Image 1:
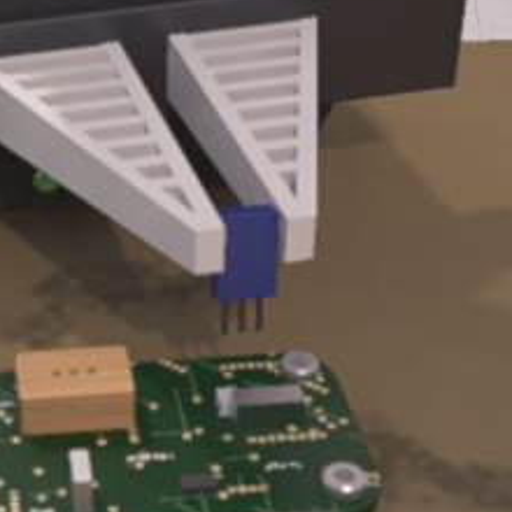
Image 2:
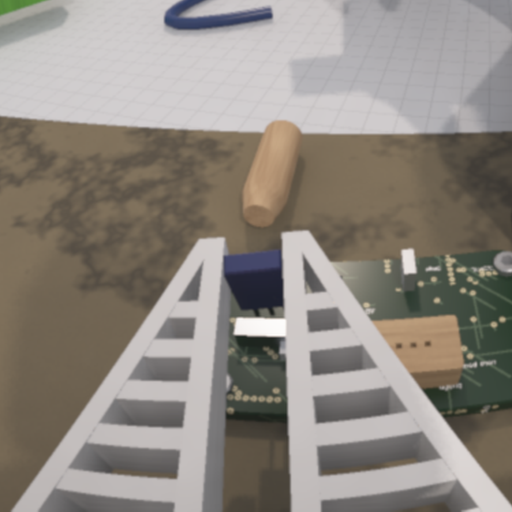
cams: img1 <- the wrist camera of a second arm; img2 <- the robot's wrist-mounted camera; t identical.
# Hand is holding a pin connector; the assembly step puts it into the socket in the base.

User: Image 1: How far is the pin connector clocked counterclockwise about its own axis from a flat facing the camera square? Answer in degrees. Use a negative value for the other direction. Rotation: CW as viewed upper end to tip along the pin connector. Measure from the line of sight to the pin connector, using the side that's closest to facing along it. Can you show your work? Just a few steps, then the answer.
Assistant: Across its tip, its midline runs from (222, 334) to (261, 330)
Square to the camera, that would run from (221, 331) to (262, 332)
So it's rolled about 19° counterclockwise
Answer: 19

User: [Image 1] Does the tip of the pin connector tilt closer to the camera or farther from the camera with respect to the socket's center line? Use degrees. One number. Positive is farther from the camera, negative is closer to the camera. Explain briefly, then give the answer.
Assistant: Tip at (241, 332)
10 mm back along its center line: (244, 267)
If it were straight, that would be at (244, 273)
The difference has a component of 6.9 px farther from the camera
At about 3.75 px/mm, that's 6.9 / 3.75 = 1.8 mm
Its upper end leans asin(1.8 / 10) = 10° that way, so its tip points closer to the camera
Answer: -10

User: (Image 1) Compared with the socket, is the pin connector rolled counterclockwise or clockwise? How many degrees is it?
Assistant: Counterclockwise, 7°
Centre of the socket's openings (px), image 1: (73, 371)
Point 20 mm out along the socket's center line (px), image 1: (69, 257)
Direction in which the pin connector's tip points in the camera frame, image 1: [0.05, 0.91, 0.40]
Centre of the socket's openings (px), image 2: (413, 344)
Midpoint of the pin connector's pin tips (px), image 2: (272, 314)
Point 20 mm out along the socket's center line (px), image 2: (421, 276)
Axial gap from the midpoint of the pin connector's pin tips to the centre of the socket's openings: 7.1 mm
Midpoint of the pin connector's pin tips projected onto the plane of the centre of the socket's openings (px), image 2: (277, 335)
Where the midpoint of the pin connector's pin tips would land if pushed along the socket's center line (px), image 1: (239, 371)

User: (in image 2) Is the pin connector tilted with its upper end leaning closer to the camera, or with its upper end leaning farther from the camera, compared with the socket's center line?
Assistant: Closer

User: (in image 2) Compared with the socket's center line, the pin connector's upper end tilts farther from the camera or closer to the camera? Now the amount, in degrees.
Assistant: Closer, 10°
